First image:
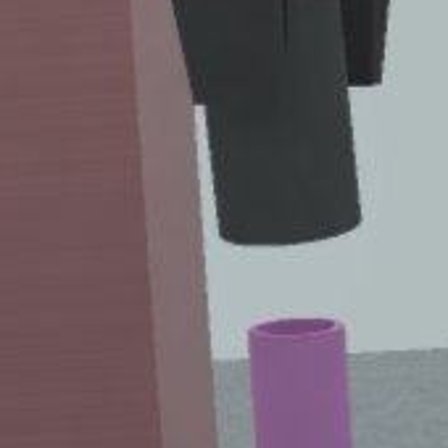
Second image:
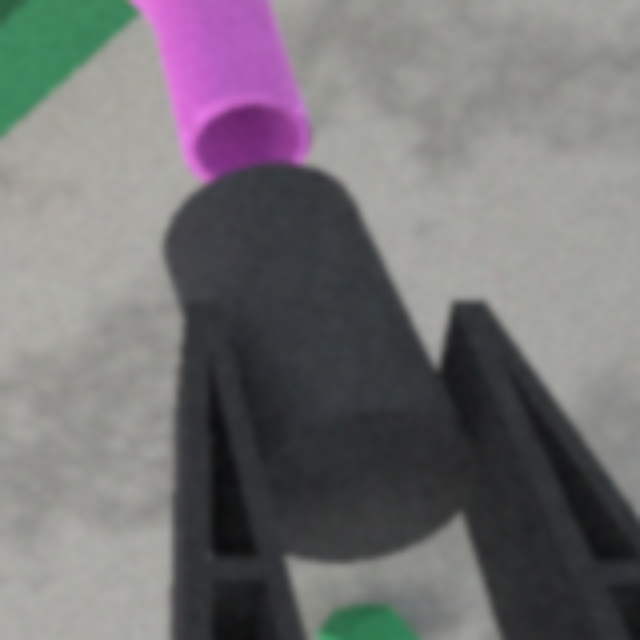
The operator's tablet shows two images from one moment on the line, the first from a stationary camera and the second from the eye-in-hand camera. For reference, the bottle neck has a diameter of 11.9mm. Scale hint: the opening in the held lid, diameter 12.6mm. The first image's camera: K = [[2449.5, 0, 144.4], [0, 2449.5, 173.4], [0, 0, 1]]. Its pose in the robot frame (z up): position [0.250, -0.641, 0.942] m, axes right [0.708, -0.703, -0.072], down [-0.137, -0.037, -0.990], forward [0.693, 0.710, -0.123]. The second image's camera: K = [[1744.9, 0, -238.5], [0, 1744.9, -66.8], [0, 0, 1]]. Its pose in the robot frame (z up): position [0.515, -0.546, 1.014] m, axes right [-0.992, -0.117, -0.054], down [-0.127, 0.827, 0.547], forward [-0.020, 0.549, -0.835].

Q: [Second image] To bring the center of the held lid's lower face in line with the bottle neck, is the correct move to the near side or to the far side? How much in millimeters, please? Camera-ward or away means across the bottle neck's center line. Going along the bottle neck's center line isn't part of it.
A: 0 mm
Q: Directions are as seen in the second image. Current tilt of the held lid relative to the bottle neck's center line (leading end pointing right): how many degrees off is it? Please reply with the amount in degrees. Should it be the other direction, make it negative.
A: -5.0
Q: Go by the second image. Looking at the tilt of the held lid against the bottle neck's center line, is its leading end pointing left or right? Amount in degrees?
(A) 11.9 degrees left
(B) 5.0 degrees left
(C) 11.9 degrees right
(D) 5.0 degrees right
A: B
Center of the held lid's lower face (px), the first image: (290, 229)
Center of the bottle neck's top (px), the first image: (295, 326)
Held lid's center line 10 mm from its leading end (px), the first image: (281, 147)
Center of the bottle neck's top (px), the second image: (247, 145)
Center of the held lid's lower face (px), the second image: (259, 235)
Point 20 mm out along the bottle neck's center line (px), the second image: (289, 299)
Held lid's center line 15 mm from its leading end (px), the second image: (311, 362)
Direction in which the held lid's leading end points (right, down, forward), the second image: [-0.04, -0.54, 0.84]
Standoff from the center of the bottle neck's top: 12 mm
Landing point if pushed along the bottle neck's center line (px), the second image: (236, 149)
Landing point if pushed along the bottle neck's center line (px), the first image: (296, 324)
